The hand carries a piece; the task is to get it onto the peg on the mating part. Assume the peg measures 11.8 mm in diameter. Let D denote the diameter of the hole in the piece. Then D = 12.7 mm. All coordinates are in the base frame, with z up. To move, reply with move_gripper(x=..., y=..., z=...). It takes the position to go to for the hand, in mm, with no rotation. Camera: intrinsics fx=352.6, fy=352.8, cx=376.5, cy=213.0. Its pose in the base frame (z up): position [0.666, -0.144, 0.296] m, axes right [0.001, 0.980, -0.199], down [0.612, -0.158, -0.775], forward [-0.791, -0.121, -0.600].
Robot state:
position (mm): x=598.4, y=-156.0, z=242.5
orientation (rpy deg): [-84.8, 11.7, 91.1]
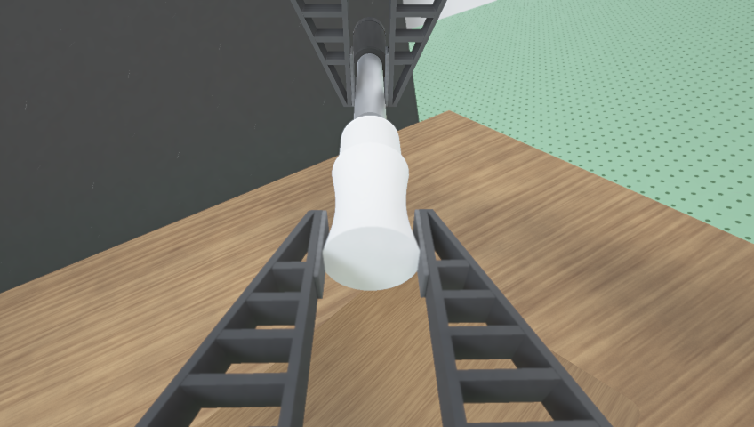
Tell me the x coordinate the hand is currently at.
598.4
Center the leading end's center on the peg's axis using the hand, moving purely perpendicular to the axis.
move_gripper(x=598.4, y=-156.0, z=242.5)
